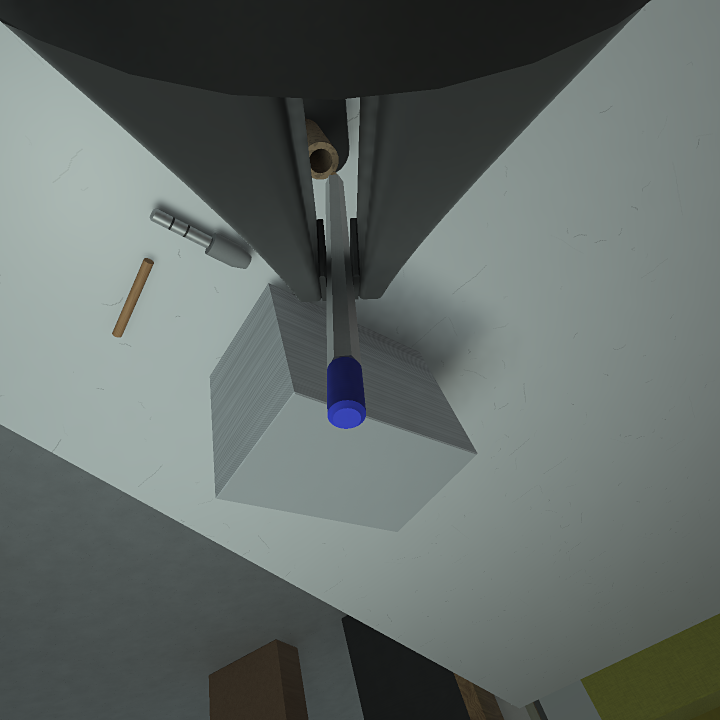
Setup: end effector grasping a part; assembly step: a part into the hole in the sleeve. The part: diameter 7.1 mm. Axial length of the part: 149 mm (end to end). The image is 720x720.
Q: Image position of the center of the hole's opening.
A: (320, 161)
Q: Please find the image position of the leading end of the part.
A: (333, 171)
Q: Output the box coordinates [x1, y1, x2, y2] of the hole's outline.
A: [308, 148, 332, 173]
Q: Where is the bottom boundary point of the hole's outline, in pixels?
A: (321, 173)
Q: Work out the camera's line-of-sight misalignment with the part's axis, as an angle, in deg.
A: 16
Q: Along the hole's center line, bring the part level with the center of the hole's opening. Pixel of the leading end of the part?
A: (333, 170)
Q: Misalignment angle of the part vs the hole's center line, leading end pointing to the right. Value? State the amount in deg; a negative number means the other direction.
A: 11
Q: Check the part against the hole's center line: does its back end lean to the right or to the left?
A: Left
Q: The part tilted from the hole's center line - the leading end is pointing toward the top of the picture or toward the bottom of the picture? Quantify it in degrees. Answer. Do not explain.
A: 2 deg down
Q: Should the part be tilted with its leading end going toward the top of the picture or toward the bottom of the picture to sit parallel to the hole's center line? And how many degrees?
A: 2 deg up
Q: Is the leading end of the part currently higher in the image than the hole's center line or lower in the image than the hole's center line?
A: Lower
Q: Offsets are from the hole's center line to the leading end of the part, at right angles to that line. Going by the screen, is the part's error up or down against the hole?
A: The error is down on the screen.
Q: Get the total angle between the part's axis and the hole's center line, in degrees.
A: 12
